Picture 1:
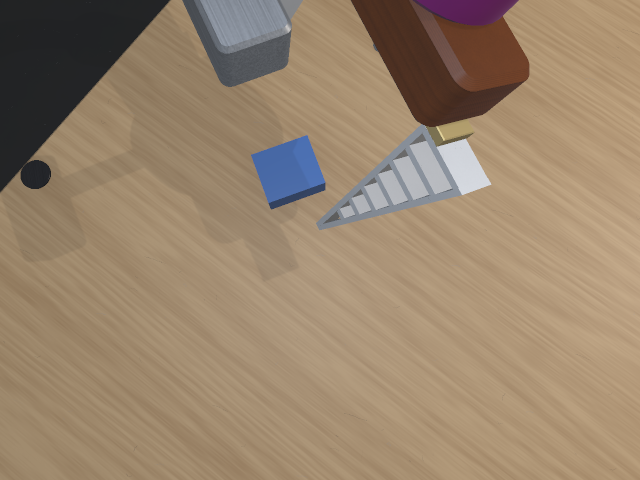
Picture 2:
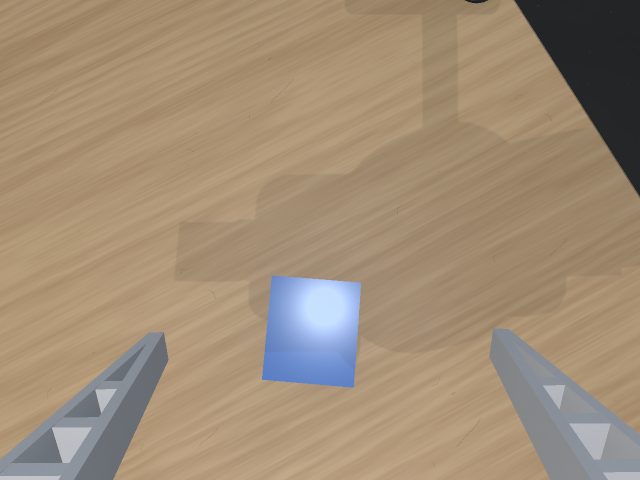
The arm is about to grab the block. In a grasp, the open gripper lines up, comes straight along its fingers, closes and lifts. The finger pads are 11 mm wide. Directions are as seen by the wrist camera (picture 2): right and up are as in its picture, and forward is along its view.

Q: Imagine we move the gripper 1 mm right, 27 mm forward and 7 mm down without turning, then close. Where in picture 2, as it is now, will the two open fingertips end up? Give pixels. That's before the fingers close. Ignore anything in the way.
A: (191, 347) and (468, 344)

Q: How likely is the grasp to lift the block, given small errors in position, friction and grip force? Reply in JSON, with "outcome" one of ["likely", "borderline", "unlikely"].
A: {"outcome": "likely"}

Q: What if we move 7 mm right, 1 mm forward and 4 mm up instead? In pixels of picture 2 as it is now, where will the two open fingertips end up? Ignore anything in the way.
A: (186, 333) and (510, 329)

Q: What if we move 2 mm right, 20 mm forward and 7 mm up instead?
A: (188, 315) and (475, 311)
